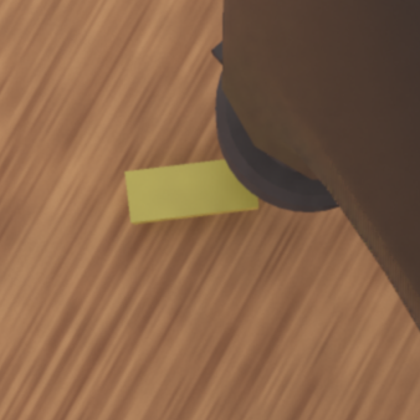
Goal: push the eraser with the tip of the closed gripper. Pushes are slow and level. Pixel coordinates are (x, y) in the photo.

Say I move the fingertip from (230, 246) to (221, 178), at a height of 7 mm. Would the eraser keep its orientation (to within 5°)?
No.
